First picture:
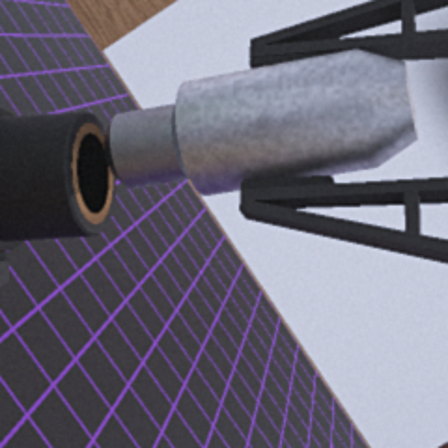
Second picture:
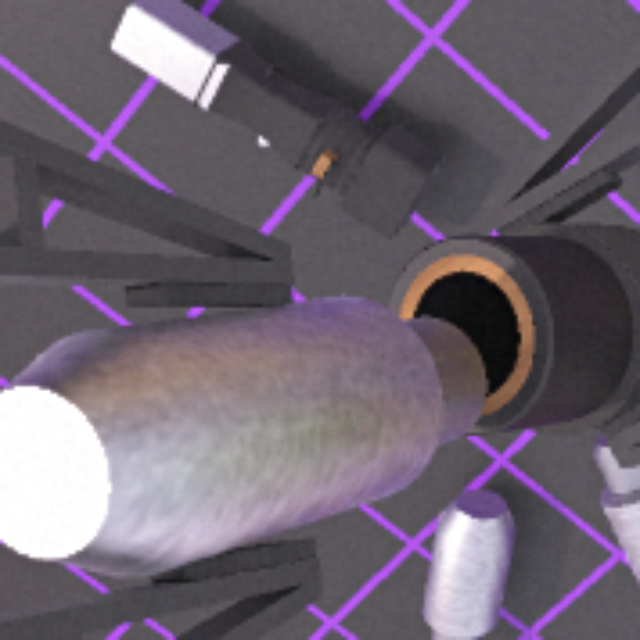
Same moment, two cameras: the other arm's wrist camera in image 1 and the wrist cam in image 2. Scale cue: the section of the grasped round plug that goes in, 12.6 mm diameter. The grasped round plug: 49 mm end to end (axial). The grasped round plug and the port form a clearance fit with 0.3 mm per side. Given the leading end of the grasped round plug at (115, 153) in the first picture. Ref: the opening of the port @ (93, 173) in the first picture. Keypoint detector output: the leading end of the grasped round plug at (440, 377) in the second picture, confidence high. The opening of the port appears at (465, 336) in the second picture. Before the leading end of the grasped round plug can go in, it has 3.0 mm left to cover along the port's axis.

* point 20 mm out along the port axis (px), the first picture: (213, 164)
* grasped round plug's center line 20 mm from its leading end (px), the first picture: (232, 132)
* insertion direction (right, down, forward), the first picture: [-0.99, 0.07, 0.11]
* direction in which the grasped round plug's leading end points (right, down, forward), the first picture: [-0.98, 0.16, 0.15]
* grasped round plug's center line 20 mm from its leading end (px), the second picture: (308, 409)
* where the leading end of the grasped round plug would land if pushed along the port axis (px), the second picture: (459, 375)
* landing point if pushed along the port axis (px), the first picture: (98, 154)
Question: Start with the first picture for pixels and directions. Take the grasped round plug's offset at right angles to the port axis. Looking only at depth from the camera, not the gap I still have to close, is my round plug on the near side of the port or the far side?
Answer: It's on the far side.
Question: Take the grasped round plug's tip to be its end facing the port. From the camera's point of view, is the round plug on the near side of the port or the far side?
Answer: The far side.
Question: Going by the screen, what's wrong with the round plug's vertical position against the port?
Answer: It's high
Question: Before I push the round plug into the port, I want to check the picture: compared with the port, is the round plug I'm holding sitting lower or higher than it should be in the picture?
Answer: higher
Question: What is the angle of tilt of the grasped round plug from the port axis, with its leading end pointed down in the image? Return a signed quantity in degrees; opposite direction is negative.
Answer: +6
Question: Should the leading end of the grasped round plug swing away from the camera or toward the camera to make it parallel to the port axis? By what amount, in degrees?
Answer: 2° toward
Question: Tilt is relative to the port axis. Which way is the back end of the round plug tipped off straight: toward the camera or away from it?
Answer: The back end is tipped toward the camera.
